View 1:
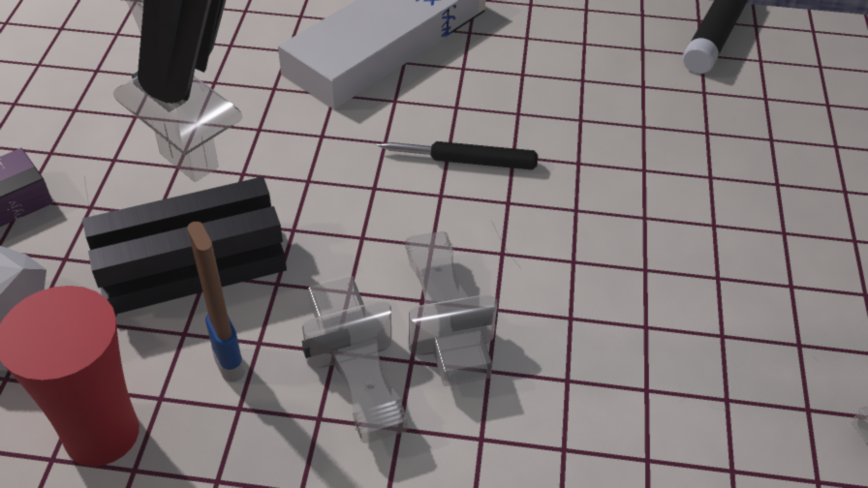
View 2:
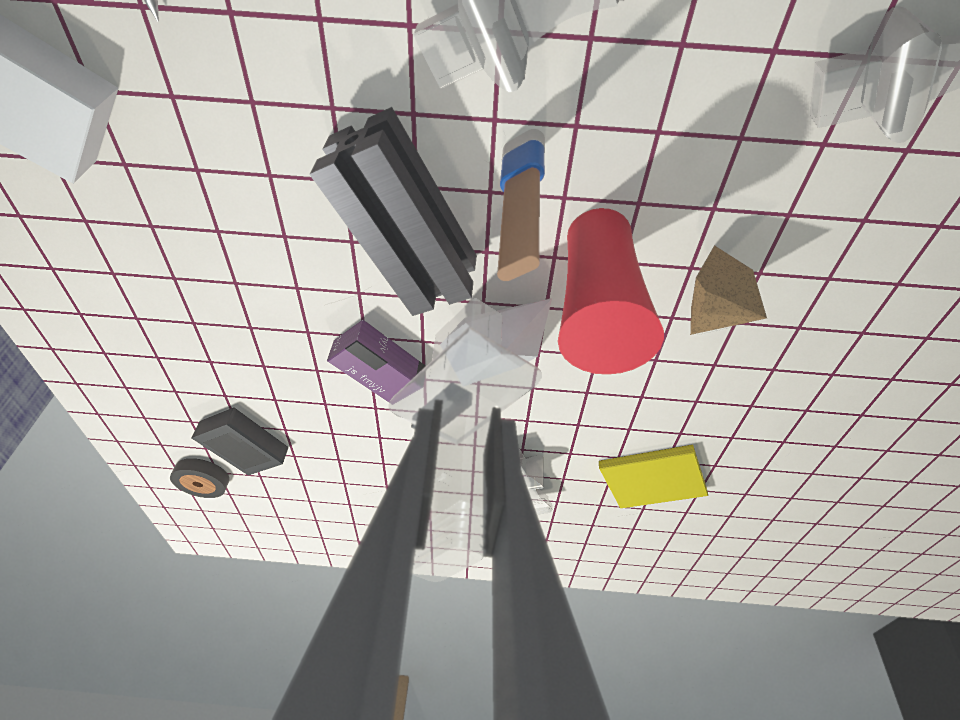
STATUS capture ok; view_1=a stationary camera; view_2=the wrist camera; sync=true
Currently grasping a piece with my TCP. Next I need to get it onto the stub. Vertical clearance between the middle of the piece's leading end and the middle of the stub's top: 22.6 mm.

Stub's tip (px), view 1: (199, 235)
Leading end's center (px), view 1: (189, 160)
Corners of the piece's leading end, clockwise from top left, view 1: (159, 153), (183, 138), (219, 167), (195, 183)
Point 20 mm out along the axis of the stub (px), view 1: (190, 195)
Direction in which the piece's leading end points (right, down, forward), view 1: [-0.03, 0.64, 0.77]
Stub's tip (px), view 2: (518, 268)
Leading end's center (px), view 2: (468, 324)
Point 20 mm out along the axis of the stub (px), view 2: (516, 312)
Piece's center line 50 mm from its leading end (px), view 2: (454, 472)
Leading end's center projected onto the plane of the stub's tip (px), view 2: (474, 275)
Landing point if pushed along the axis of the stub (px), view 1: (199, 206)

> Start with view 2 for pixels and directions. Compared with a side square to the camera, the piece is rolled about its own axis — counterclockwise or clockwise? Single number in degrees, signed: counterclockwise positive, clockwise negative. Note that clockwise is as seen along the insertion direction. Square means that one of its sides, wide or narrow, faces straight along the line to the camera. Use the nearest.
-33

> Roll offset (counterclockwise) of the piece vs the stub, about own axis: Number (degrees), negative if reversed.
19

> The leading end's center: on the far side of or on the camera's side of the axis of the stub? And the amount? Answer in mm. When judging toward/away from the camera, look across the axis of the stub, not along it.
Far side, 3.9 mm

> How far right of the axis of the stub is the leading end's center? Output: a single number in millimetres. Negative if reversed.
-13.4

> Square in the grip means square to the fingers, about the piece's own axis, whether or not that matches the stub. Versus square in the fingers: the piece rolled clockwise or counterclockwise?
Clockwise

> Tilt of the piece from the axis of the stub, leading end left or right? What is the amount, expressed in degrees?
Left, 1 degree

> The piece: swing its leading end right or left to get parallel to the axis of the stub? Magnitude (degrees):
Right, 1 degree

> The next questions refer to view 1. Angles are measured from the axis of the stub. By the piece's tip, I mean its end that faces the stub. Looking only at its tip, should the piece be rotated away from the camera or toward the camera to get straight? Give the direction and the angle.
Toward the camera, 2°

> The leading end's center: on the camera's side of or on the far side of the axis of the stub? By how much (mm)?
Far side, 13.7 mm

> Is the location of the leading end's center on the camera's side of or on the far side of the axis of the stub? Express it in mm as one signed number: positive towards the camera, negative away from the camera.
-13.7
